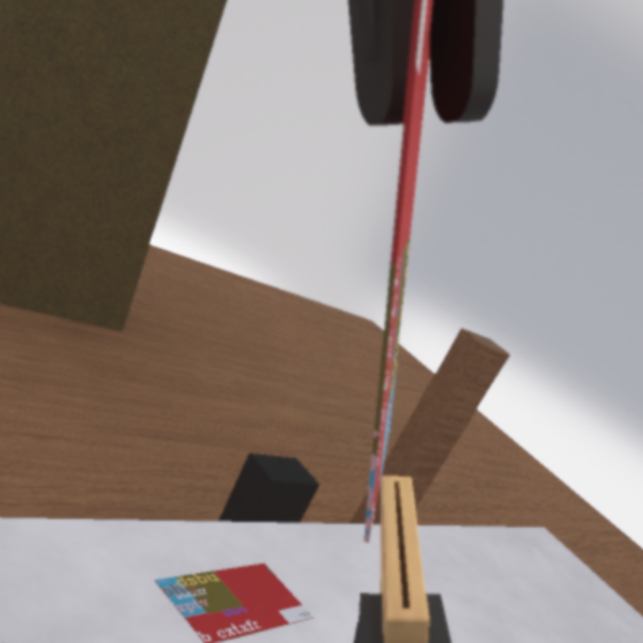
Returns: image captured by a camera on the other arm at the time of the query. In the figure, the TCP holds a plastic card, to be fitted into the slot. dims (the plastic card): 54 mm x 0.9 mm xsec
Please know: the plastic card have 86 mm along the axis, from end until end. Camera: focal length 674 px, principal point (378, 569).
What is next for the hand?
Tilt the plastic card's back end 5° left, pivoting on its tip. Roll it 5° counterclockwise, as seen from its back end. Move the plastic card 5 mm right and 2 mm toward the camera. Then guide it straight in.
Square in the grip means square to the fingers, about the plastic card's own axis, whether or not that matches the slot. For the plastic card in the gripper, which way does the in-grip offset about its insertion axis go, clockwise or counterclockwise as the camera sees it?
clockwise
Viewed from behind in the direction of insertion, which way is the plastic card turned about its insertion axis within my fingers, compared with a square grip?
Clockwise
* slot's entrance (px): (400, 534)
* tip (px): (378, 479)
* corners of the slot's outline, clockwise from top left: (393, 482), (399, 482), (410, 605), (402, 605)
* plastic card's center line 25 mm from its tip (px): (391, 351)
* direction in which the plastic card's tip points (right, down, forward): [-0.09, 0.86, 0.51]
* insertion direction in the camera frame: [-0.01, 0.86, 0.51]
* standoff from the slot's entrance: 11 mm
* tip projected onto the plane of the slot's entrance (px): (378, 529)
